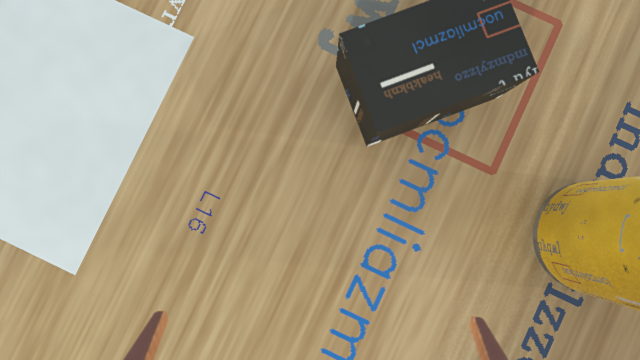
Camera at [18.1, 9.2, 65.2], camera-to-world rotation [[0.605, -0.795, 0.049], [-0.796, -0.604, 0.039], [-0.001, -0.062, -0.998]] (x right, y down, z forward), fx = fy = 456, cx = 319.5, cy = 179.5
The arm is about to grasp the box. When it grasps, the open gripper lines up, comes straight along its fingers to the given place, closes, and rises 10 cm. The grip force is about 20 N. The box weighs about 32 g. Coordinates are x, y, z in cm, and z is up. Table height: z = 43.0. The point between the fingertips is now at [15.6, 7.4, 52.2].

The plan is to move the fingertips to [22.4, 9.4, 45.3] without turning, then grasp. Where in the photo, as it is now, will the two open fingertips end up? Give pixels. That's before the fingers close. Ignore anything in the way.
[280, 126] and [473, 129]

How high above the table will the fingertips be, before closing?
2.3 cm

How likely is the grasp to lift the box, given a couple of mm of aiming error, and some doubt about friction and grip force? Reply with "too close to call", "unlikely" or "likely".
unlikely

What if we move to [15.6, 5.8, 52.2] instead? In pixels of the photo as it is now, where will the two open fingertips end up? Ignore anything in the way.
[211, 350] and [515, 355]

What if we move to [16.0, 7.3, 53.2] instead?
[165, 313] and [492, 319]

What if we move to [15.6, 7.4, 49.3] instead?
[195, 295] and [442, 299]

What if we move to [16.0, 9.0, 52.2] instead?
[131, 268] and [432, 274]

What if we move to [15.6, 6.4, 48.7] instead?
[222, 309] and [460, 313]
